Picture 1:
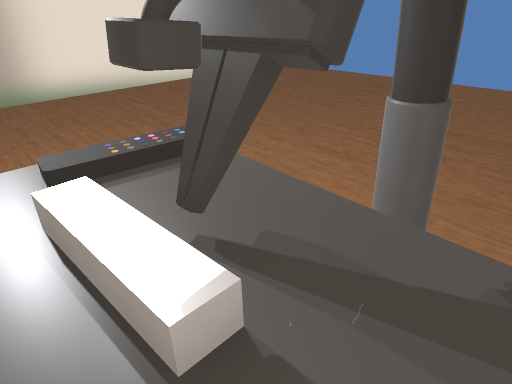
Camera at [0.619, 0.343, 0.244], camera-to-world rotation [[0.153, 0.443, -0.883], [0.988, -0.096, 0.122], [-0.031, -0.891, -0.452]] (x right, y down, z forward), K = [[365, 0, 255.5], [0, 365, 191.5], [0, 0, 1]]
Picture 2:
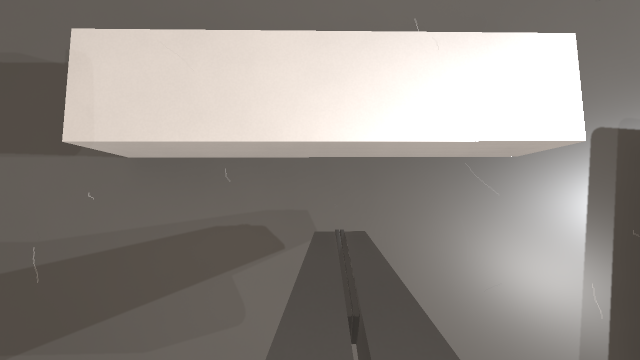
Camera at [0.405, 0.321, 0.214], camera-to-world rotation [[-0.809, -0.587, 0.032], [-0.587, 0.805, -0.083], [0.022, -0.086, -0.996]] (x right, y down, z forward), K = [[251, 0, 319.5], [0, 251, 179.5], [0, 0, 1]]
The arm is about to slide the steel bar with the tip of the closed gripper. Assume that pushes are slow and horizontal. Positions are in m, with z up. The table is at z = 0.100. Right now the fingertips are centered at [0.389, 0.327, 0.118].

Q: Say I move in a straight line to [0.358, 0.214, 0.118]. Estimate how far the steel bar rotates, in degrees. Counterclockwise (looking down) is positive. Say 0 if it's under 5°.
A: 18

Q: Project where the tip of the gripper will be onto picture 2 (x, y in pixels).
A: [560, 60]

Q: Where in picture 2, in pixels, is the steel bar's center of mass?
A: [327, 102]

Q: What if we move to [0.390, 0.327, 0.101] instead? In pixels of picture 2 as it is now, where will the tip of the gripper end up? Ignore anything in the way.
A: [333, 234]

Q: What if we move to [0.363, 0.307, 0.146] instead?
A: [471, 255]
